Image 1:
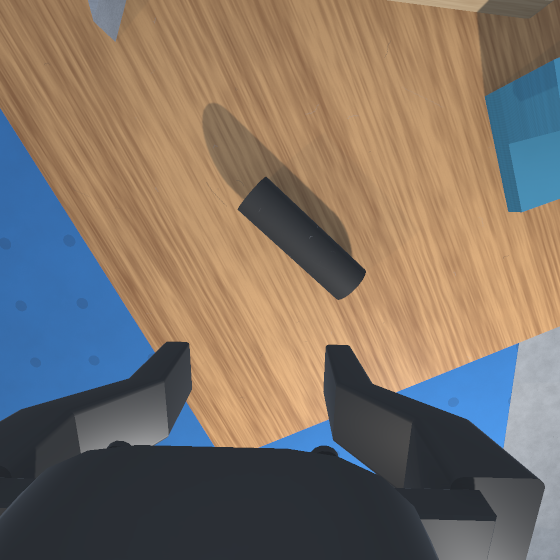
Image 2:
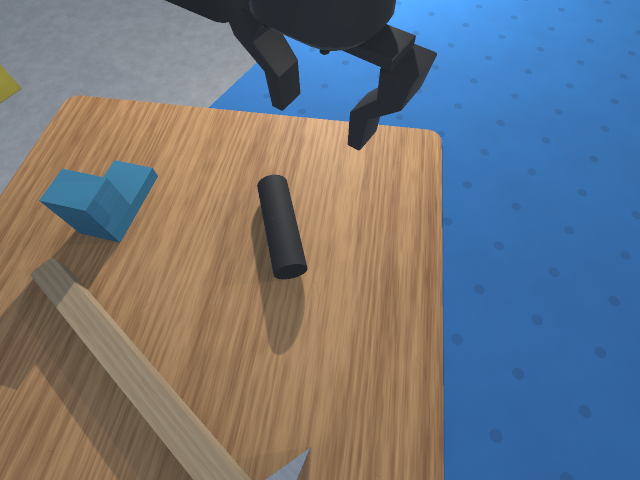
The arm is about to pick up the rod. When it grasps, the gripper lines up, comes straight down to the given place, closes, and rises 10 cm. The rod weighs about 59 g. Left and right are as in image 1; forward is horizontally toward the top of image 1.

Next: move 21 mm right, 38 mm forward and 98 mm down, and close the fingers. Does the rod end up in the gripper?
No

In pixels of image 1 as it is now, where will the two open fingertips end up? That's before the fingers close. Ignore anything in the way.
[262, 240] and [340, 241]

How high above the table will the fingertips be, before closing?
29 mm
